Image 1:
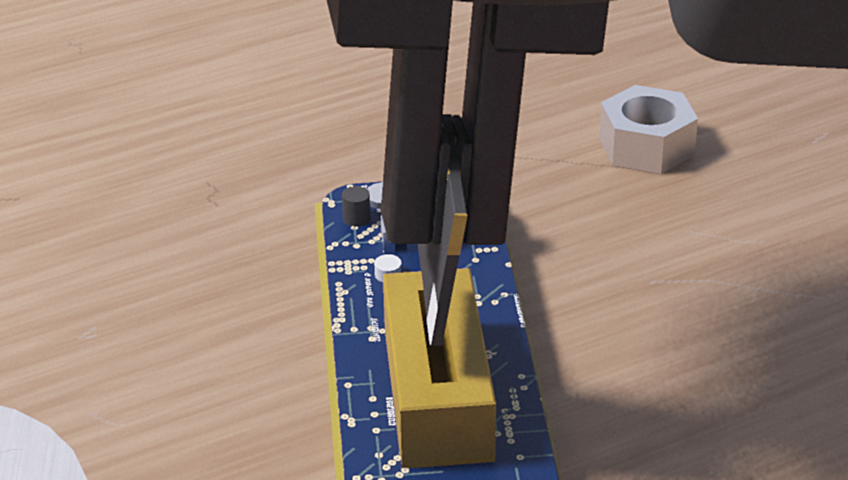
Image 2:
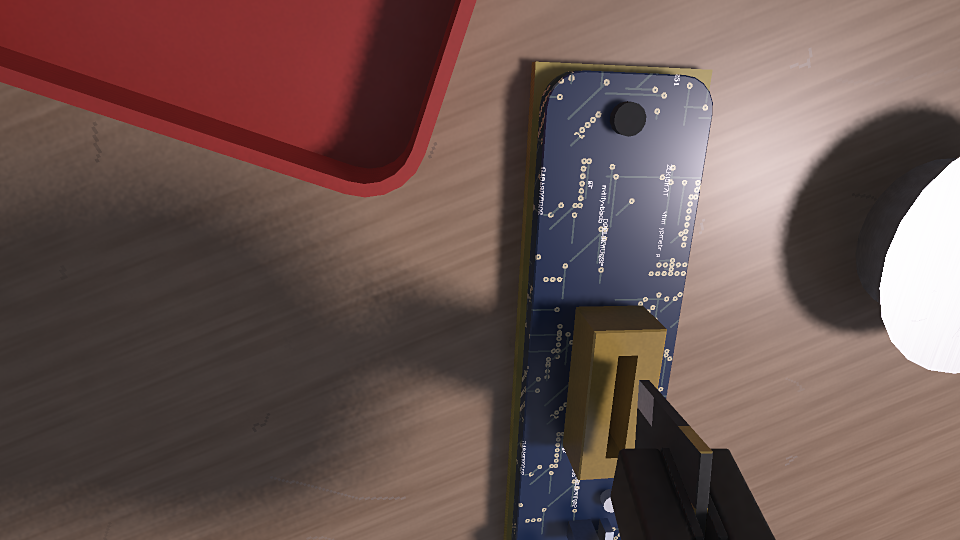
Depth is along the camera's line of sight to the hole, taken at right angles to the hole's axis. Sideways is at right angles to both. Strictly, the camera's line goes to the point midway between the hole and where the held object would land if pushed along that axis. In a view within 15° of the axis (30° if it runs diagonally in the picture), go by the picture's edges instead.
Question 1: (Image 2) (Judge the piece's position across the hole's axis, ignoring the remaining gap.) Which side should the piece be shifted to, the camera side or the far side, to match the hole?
The camera side, 1.3 mm.
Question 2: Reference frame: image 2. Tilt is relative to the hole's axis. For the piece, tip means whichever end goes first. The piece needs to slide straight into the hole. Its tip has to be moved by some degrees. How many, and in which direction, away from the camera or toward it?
12 degrees, toward the camera.
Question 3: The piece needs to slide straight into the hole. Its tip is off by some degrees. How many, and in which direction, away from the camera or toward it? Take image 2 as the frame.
12 degrees, away from the camera.
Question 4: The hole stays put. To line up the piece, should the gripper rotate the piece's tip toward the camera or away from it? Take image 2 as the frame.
Rotate the tip 12° toward the camera.
